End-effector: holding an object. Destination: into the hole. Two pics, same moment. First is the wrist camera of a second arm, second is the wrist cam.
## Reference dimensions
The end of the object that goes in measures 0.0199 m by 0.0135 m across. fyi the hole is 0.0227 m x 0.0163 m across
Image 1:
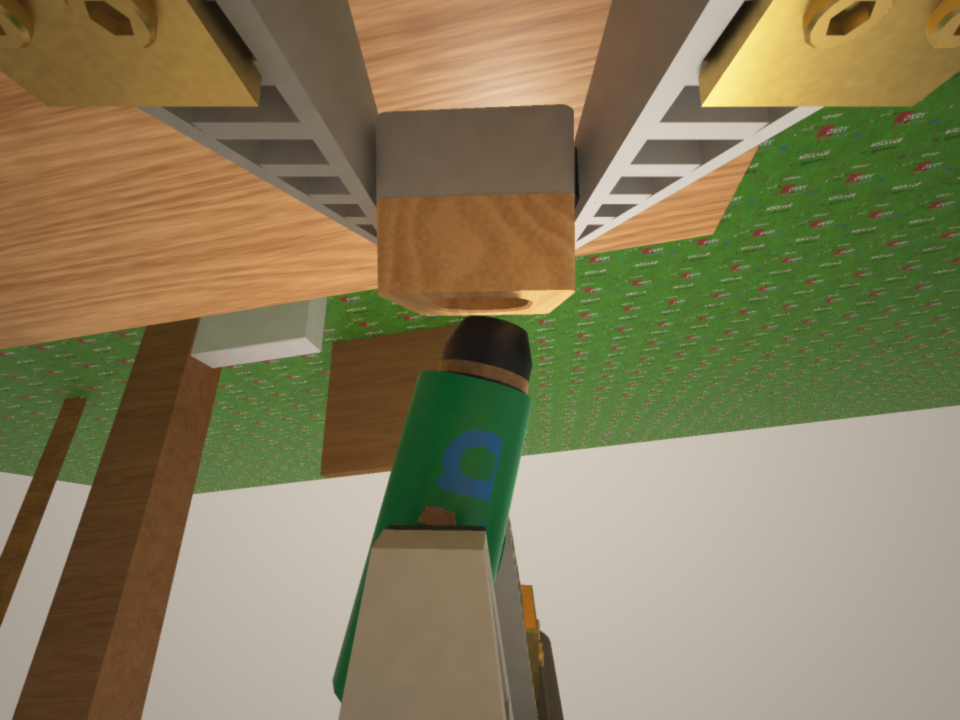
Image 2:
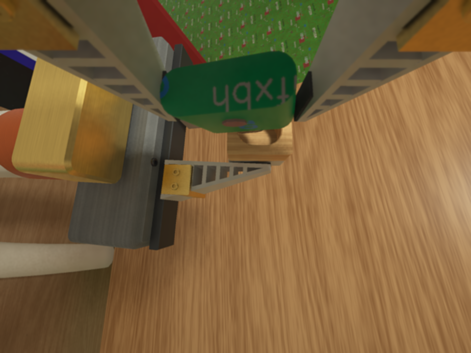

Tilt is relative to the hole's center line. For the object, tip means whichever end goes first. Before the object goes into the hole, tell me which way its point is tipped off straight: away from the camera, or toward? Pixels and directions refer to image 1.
Away

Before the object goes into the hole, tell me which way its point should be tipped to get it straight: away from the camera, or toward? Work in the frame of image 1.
Toward

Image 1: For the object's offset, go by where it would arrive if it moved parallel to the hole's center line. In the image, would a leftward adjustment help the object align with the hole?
Yes

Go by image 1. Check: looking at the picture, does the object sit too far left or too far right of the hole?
Too far right

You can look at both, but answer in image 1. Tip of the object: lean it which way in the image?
Left

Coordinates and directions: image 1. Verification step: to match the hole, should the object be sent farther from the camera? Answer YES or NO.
YES

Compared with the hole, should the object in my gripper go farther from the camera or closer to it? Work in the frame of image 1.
It should go farther from the camera.

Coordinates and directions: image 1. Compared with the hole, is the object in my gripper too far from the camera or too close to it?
It's too close to the camera.
